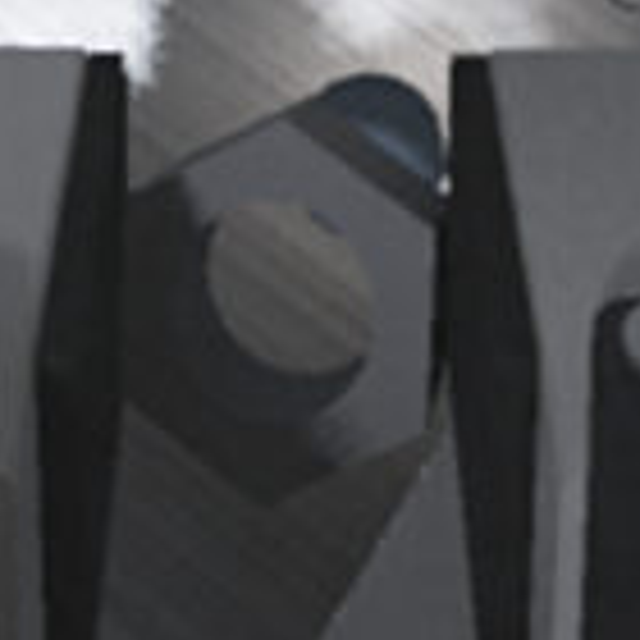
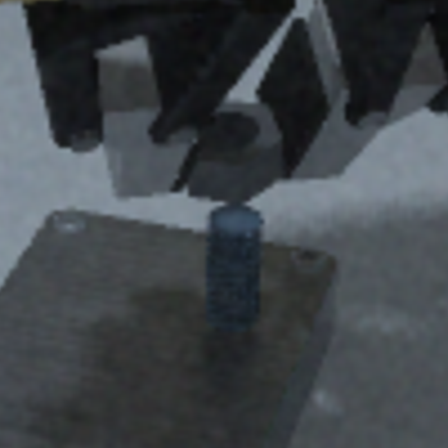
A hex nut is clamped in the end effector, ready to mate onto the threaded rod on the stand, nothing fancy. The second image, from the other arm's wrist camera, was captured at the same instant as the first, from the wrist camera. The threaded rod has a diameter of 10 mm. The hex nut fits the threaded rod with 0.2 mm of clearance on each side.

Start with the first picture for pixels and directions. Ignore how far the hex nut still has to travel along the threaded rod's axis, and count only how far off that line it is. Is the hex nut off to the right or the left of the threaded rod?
It's off to the left.
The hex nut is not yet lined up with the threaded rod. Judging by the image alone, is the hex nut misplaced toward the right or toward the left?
Toward the left
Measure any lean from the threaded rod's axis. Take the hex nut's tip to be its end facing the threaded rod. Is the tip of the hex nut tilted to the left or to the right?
The tip is tilted to the right.
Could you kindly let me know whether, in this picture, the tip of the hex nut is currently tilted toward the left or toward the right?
The tip is tilted toward the right.
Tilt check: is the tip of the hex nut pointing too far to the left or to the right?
right
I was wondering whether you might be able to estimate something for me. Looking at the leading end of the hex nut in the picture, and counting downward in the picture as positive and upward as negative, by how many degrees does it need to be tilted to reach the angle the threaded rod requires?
+7°
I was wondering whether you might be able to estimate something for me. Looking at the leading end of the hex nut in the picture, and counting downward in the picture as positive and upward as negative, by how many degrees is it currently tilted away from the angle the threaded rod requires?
-7°
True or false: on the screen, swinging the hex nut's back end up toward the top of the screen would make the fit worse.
False
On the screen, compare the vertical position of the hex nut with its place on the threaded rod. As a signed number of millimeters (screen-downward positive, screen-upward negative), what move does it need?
-5.1 mm
